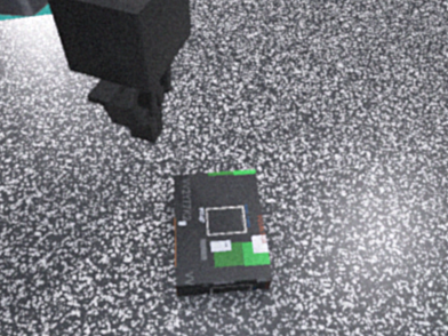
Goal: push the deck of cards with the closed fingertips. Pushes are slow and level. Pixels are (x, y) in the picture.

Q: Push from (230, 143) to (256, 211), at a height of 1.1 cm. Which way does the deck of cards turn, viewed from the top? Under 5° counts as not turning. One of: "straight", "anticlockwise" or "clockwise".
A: clockwise
